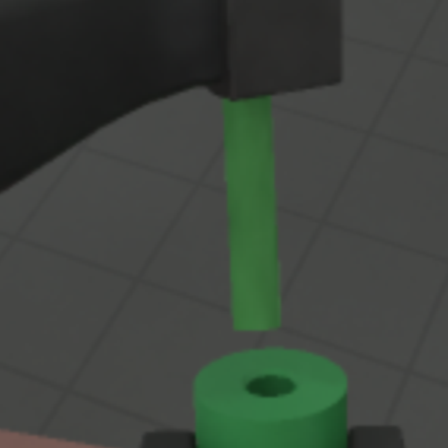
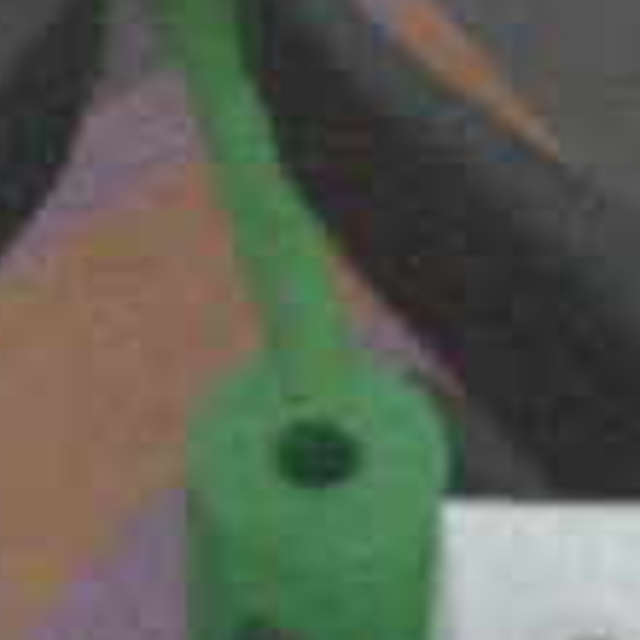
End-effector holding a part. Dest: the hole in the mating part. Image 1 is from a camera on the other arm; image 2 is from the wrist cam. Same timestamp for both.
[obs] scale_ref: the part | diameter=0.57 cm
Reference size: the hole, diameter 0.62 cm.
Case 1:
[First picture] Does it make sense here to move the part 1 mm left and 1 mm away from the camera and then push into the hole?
Not yet. That move goes the wrong way. Swing the part's back end 18° towards the camera, pivoting on its tip. Shift the part 1 mm right and 1 mm away from the camera. Then guide it straight in.
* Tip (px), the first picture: [257, 327]
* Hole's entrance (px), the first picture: [270, 382]
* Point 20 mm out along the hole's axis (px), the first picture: [266, 226]
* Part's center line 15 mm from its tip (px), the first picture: [251, 200]
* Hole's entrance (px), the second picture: [315, 447]
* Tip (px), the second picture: [318, 384]
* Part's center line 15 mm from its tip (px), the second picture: [263, 200]
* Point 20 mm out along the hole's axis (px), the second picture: [324, 228]
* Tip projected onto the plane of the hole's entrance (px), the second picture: [315, 465]
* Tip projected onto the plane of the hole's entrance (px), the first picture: [258, 385]
